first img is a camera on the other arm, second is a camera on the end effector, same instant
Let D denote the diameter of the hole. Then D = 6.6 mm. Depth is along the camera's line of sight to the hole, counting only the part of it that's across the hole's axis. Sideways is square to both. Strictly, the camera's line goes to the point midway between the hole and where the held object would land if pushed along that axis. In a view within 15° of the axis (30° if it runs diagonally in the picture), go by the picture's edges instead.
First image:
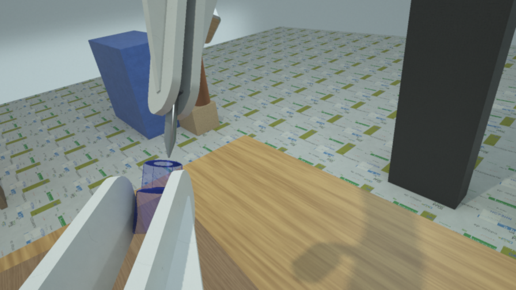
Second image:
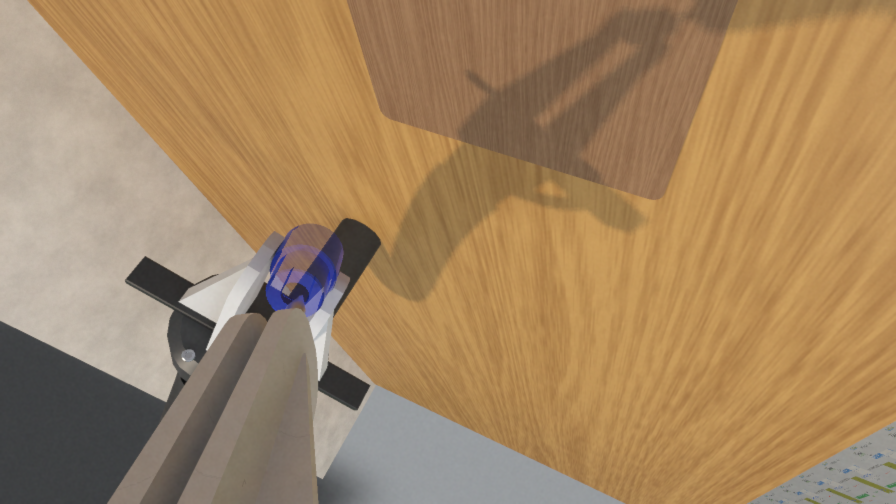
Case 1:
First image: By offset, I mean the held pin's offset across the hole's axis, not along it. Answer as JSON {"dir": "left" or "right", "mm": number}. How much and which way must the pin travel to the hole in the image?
{"dir": "left", "mm": 2}
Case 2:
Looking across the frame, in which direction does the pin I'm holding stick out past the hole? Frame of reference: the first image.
To the right.
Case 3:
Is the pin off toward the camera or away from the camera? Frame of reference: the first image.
away from the camera
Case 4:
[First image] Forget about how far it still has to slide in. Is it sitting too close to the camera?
No
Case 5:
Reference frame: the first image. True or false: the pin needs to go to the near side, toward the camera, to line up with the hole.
True
